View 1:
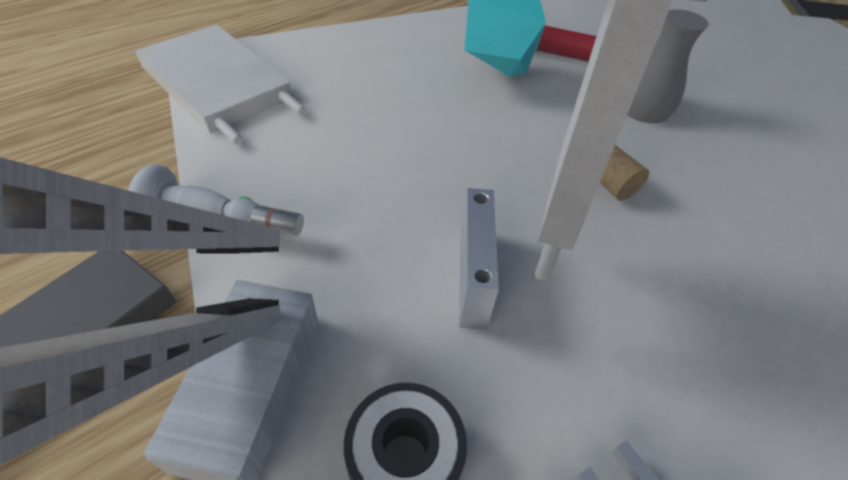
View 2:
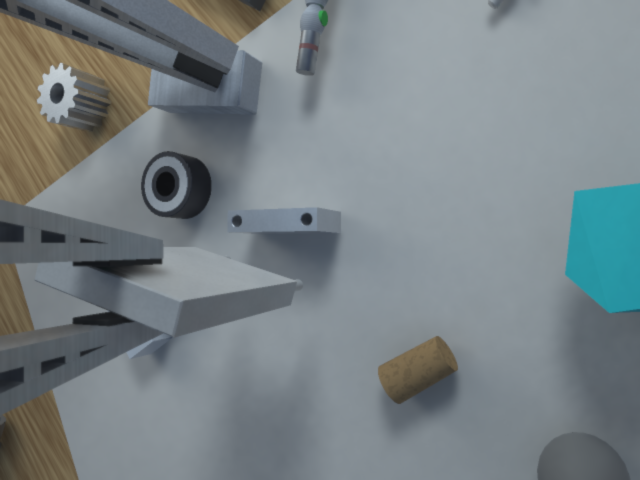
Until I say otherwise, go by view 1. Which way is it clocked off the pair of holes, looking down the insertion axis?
Clockwise

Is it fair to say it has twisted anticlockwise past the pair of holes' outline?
No

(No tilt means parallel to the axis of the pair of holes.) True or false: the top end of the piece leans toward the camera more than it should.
False

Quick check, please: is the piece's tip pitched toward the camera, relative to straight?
Yes

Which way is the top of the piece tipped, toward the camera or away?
away

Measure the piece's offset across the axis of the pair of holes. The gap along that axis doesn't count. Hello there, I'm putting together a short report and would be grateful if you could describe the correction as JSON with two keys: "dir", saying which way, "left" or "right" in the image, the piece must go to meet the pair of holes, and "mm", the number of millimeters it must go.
{"dir": "left", "mm": 19}

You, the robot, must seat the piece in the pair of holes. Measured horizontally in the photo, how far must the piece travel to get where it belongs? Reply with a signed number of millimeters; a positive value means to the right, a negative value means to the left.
-19 mm

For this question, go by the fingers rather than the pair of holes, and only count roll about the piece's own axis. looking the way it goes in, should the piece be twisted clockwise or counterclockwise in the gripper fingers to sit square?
counterclockwise

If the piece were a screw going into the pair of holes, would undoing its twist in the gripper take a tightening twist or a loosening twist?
It would take a loosening twist of 16.2 degrees.
